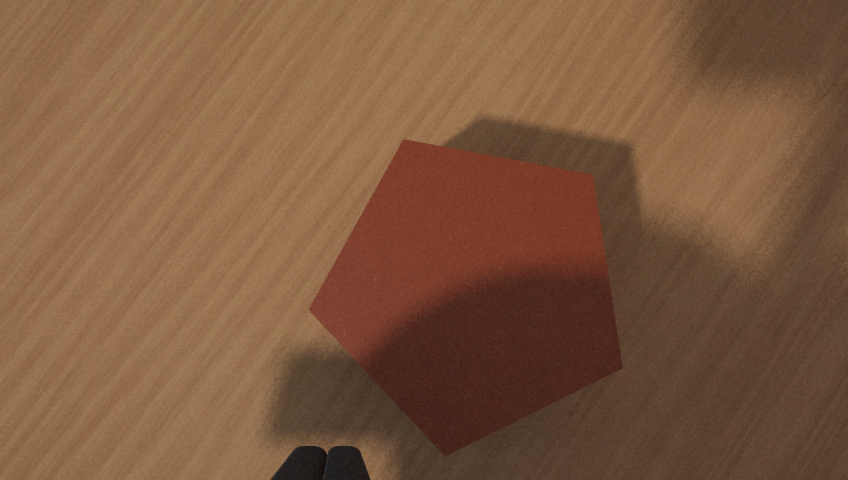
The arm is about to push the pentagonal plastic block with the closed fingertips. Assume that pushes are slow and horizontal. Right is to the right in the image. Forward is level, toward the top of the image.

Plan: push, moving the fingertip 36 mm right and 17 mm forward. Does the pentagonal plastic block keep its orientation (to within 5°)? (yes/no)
no
